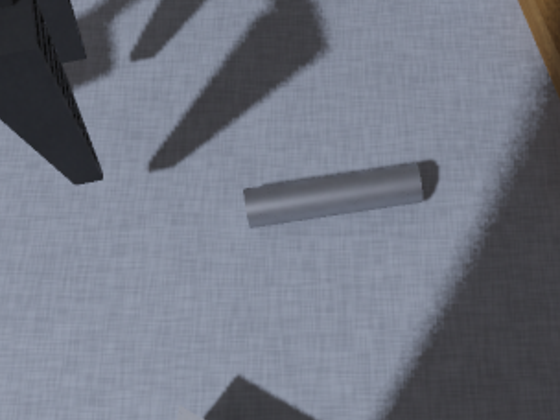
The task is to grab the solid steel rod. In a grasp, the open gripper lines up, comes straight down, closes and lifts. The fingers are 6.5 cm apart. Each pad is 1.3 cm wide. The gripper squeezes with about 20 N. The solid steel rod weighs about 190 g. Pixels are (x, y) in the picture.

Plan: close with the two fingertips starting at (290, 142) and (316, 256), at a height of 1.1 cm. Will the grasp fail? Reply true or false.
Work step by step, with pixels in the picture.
Way in: clear.
The fingers overlap it by 0.9 cm from their tips.
Width at the pads: 1.9 cm
Once gripped, the pads press on it about 5° from head-on.
Weight: about 190 g
Center of mass: (333, 195), 1.5 cm horizontally from the middle of where it's gripped
The pads can hold that.
Answer: false
